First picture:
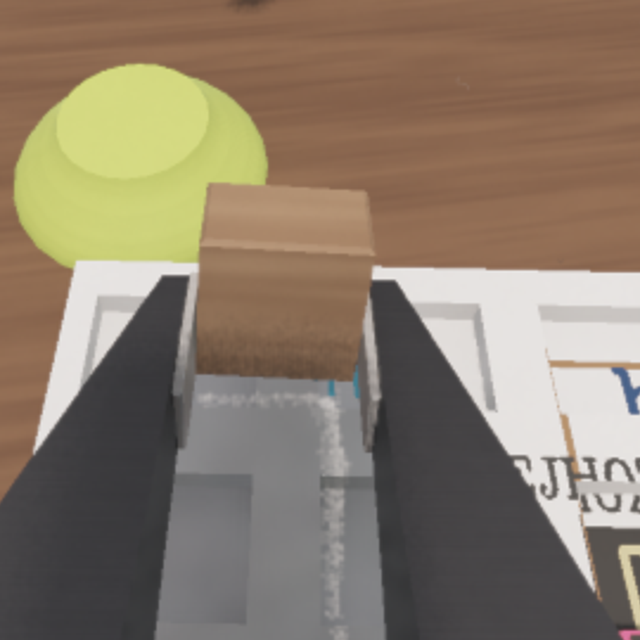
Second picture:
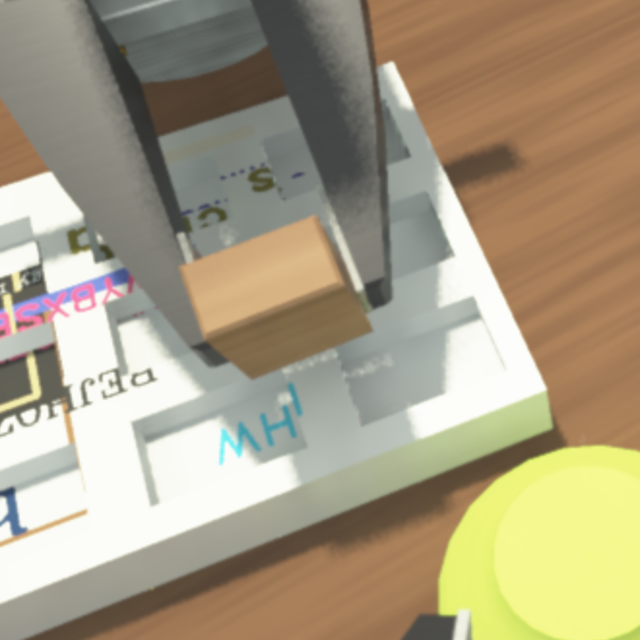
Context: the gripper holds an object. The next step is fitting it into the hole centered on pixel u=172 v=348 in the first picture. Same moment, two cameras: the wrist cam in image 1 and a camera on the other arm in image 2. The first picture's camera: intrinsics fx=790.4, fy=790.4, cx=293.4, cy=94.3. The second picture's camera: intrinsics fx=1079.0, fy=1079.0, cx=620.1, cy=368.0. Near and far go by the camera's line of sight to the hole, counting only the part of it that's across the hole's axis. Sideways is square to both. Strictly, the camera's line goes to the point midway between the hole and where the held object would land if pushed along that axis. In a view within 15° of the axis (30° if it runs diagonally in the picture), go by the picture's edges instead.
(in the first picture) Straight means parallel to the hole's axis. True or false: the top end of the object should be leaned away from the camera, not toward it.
False
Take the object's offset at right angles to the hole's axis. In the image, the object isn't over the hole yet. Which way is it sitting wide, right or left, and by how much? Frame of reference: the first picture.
Right, 18.0 mm
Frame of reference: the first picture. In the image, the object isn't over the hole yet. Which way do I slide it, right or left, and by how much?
Left, 18.0 mm
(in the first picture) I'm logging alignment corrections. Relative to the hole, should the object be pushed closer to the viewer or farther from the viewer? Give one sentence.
It should be pushed farther from the viewer.
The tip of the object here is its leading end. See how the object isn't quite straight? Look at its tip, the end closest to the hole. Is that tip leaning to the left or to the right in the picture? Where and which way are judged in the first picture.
Left
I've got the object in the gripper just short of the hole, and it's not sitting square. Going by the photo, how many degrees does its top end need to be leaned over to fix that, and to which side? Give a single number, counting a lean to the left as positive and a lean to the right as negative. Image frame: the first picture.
6°
